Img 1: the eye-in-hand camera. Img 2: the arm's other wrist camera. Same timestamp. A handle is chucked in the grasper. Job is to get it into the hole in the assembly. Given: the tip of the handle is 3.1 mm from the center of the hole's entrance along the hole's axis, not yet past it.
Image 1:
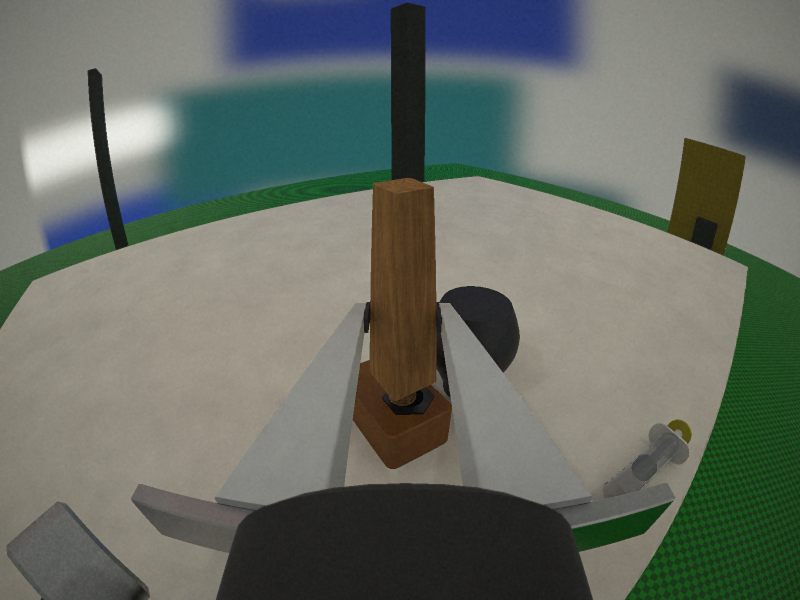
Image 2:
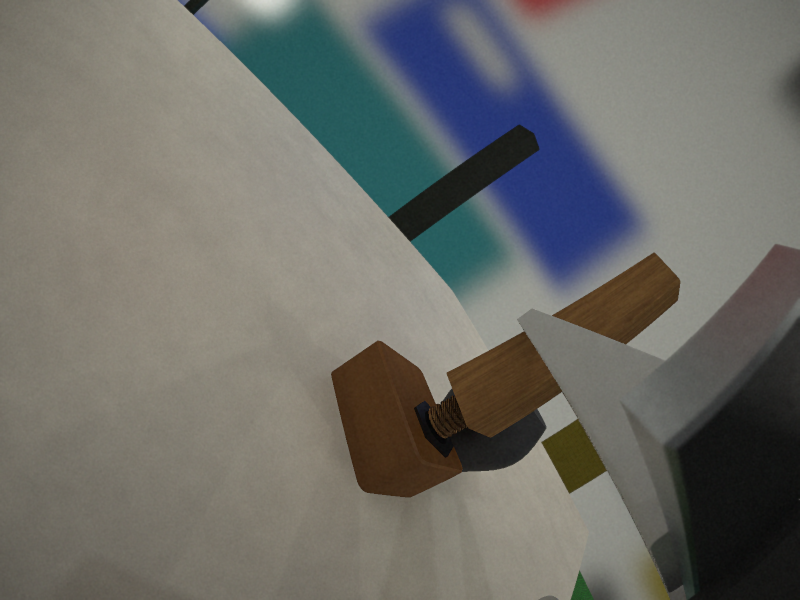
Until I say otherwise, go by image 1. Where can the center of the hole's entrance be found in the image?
(408, 396)
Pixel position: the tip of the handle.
(402, 395)
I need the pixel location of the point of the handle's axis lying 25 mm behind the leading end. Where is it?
(402, 363)
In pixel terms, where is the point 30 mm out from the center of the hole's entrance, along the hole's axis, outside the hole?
(409, 355)
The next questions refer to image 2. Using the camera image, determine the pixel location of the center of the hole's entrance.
(435, 427)
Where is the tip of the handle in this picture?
(437, 423)
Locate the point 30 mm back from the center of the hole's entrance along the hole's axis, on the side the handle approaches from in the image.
(492, 393)
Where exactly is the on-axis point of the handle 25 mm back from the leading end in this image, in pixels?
(486, 396)
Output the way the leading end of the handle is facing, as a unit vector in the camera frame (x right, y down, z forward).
[-0.79, 0.55, 0.27]
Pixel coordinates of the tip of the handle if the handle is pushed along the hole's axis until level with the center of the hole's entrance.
(431, 426)
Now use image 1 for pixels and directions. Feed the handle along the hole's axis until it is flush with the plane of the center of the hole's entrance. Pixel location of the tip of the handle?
(402, 399)
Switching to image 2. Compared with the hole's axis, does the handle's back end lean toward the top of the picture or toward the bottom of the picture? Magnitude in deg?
down, 2 degrees
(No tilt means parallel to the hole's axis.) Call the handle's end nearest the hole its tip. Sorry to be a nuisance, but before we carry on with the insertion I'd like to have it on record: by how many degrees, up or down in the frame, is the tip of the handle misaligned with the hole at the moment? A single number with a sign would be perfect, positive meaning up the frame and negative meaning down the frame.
+2°
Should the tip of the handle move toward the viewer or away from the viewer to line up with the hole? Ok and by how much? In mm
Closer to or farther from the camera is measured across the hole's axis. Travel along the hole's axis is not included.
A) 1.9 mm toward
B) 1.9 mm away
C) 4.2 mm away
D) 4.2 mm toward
C
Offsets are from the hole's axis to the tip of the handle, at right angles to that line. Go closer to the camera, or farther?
Farther.
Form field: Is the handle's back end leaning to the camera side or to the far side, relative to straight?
The back end leans 3° to the camera side.
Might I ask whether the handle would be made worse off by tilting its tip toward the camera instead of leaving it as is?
No
